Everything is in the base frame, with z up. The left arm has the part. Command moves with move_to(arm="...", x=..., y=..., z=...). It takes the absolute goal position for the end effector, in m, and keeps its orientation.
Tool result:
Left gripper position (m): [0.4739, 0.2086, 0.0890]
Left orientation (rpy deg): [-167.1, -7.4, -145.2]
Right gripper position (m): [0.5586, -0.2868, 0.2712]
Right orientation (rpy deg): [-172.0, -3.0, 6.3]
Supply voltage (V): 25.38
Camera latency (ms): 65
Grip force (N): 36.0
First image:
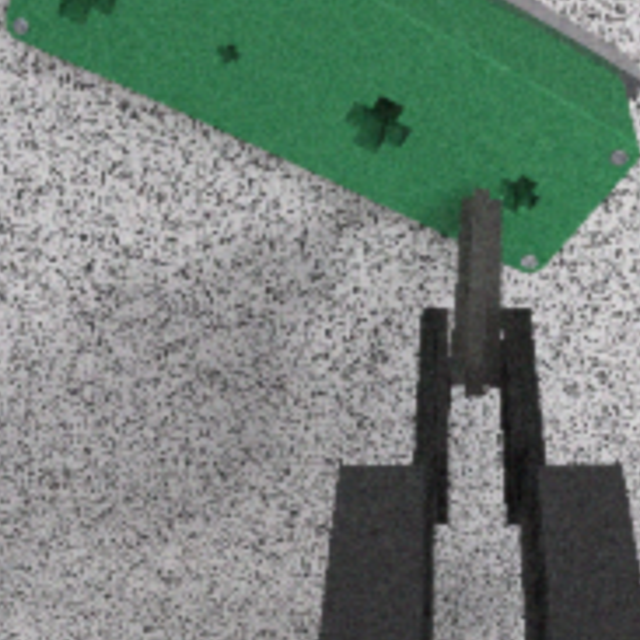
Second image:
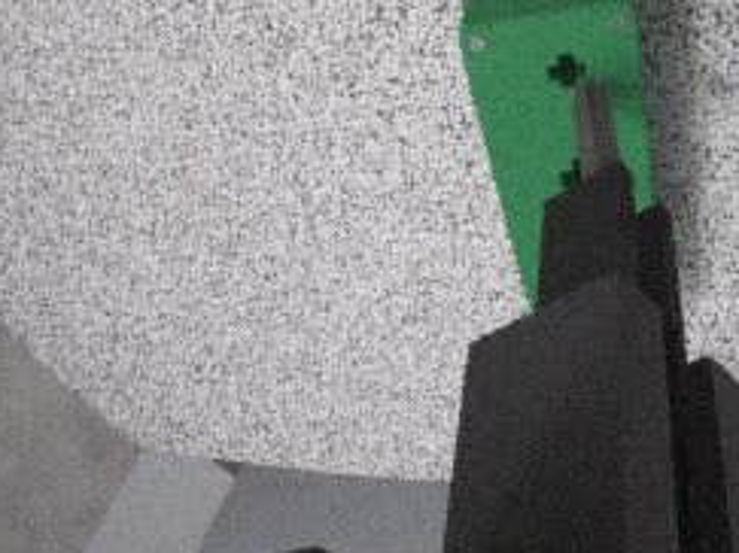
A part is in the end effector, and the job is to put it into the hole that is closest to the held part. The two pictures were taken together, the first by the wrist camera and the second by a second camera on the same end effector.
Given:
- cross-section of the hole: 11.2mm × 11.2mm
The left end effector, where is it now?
[0.4739, 0.2086, 0.0890]

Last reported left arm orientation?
[-167.1, -7.4, -145.2]

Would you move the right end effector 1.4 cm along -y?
move_to(arm="right", x=0.5586, y=-0.3008, z=0.2712)
